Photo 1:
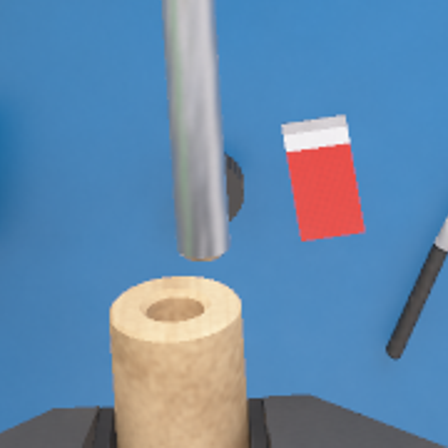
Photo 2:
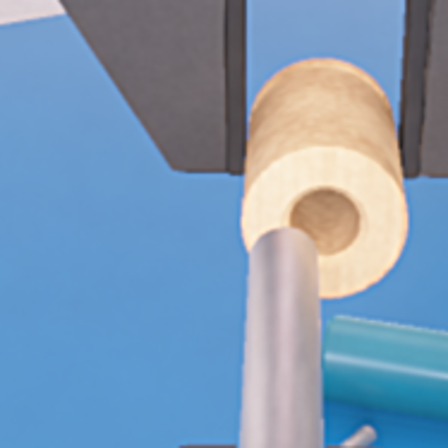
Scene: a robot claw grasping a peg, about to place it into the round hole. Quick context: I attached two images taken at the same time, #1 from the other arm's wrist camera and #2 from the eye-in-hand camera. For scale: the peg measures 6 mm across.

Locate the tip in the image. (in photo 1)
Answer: (203, 252)
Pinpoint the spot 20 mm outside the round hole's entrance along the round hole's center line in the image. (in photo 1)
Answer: (163, 127)
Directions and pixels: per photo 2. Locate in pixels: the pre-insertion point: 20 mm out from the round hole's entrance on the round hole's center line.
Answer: (328, 333)
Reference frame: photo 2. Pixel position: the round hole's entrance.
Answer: (324, 226)
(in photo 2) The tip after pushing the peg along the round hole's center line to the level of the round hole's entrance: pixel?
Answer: (284, 227)
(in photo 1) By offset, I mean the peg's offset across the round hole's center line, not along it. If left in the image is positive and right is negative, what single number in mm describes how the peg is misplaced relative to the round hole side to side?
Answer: -3.6 mm
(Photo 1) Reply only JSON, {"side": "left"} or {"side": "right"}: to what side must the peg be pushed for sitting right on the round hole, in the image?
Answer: {"side": "left"}
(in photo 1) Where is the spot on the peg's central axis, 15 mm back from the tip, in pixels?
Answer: (195, 119)
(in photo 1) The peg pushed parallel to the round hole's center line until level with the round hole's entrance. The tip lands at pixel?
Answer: (206, 301)
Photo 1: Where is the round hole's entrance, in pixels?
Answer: (174, 304)
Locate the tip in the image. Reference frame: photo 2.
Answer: (284, 255)
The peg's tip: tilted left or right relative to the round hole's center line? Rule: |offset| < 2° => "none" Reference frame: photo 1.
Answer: none
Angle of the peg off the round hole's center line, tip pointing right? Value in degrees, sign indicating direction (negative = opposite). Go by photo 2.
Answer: 0
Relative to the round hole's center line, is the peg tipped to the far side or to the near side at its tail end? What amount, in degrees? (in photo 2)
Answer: 0°
